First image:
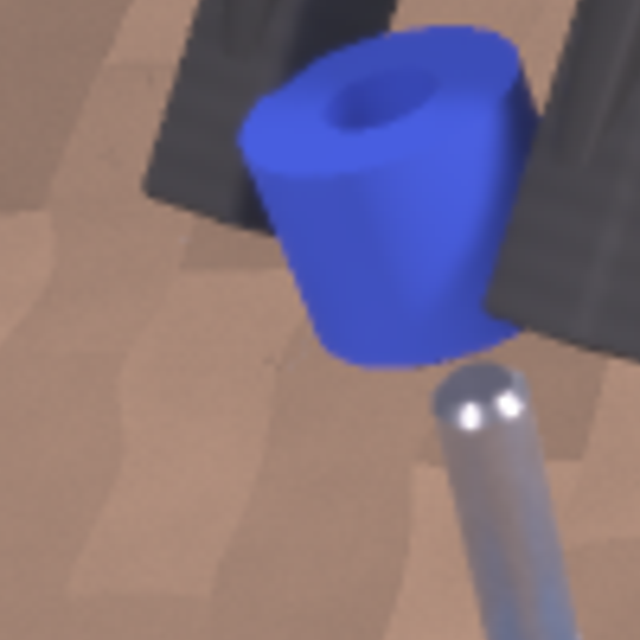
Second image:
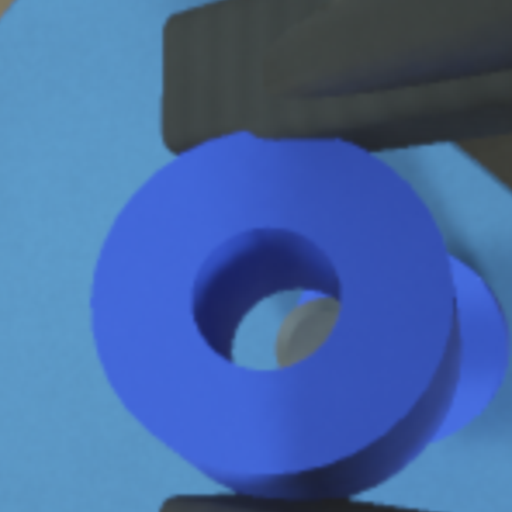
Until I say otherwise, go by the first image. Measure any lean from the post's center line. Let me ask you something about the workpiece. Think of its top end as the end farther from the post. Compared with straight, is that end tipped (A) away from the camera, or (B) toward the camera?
A
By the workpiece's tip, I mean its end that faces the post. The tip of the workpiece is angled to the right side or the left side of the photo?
It is angled to the right side.
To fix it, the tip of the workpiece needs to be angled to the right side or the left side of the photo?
It needs to be angled to the left side.
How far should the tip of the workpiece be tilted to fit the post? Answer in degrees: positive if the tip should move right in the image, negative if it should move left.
-7°
